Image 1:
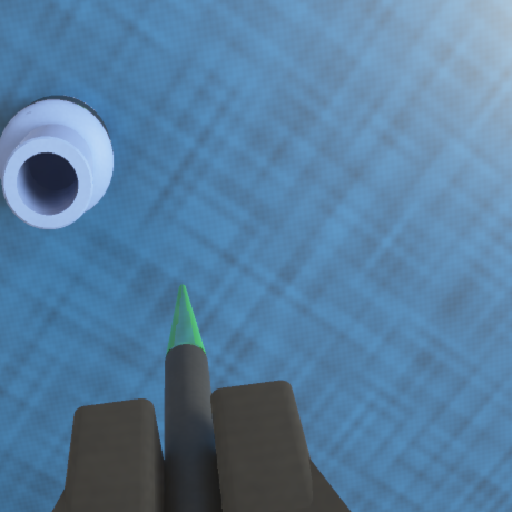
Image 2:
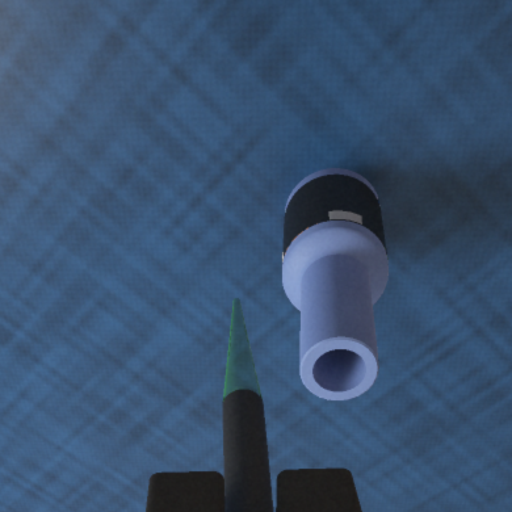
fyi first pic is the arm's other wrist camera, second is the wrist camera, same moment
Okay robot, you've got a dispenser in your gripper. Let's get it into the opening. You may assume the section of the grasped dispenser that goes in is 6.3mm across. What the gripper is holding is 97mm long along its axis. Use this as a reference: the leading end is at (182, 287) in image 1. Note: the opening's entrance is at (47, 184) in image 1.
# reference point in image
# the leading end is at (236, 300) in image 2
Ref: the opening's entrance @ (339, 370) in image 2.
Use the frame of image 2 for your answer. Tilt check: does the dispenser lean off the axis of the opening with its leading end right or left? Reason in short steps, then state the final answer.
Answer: Leading end at (236, 300)
50 mm back along its center line: (246, 468)
If it were straight, that would be at (214, 486)
The difference has a component of 32.8 px right
At about 6.95 px/mm, that's 32.8 / 6.95 = 4.7 mm
Its back end leans asin(4.7 / 50) = 5° that way, so its leading end points left
=> left
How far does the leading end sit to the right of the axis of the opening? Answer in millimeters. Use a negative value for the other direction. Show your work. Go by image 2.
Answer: Leading end at (236, 300), opening at (339, 370)
Gap along the axis ≈ 7.8 mm
Pushed straight in, it lands at (239, 279)
Its miss has a component of 102.4 px left
Scale that way ≈ 4.89 px/mm
Offset = 102.4 / 4.89 = 20.9 mm
=> -20.9
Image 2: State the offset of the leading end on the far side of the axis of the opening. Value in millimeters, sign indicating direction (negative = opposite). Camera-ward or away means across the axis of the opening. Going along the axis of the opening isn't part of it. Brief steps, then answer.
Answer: Leading end at (236, 300), opening at (339, 370)
Gap along the axis ≈ 7.8 mm
Pushed straight in, it lands at (239, 279)
Its miss has a component of 90.2 px to the near side
Scale that way ≈ 4.12 px/mm
Offset = 90.2 / 4.12 = 21.9 mm
=> -21.9
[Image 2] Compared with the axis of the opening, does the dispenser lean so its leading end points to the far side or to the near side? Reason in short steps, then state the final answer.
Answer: If it were straight, the dispenser would be seen about 32° from end-on
It's seen about 28° from end-on
Its back end leans 32 - 28 = 4° to the near side, so its leading end points to the far side
=> far side
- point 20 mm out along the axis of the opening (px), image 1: (41, 200)
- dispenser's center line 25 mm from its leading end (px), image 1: (184, 339)
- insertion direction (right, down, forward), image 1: [-0.06, -0.37, 0.93]
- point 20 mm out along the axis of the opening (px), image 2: (342, 432)
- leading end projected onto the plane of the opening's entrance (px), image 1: (178, 277)
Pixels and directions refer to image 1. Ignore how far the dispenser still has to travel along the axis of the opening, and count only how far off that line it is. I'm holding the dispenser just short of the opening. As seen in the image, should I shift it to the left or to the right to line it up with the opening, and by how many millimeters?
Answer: To the left, 24.4 mm
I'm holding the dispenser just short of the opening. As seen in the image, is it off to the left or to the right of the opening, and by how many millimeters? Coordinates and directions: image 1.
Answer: To the right, 24.4 mm
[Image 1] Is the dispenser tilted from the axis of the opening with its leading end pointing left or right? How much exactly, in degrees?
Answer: 5 degrees right
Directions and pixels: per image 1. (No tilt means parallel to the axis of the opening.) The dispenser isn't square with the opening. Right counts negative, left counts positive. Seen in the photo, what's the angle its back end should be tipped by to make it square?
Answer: -5°
